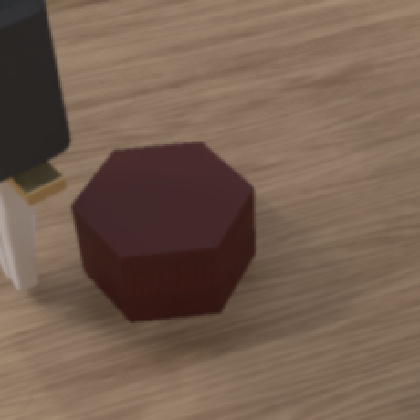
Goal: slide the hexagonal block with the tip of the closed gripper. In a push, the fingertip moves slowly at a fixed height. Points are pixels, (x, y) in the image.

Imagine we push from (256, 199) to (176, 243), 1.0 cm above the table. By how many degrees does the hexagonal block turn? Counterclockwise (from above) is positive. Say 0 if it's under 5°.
0
